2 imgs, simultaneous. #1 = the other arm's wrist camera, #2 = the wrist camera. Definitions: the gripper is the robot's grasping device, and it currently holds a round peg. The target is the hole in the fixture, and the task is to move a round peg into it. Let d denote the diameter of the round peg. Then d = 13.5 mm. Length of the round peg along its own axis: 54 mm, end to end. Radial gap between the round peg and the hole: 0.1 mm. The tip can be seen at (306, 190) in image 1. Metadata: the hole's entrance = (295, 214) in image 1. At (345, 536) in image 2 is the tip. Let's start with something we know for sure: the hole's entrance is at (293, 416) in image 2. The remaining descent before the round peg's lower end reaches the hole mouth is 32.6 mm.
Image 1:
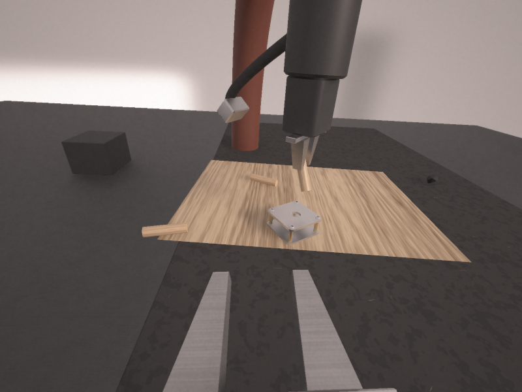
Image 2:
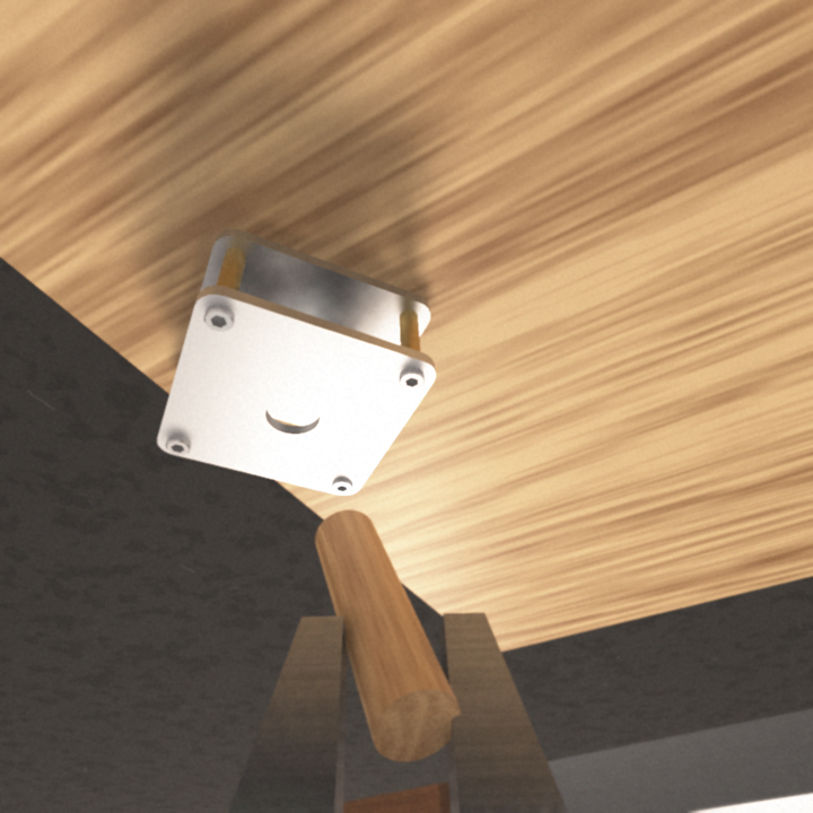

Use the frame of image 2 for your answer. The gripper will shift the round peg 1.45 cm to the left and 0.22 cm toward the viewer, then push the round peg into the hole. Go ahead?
No. Tilt the round peg's back end 11 degrees to the left and 28 degrees away from the viewer, pivoting on its tip. Then make that move, and push it straight in.
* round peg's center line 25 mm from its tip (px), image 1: (302, 172)
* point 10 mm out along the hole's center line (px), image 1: (296, 208)
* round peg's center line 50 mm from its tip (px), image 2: (409, 704)
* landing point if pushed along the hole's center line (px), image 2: (349, 427)
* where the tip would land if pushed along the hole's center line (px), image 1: (302, 211)
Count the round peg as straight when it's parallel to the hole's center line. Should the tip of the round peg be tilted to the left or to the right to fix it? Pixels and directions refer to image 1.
The tip should be tilted to the left.
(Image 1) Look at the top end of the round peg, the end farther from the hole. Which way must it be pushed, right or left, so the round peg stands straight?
Right
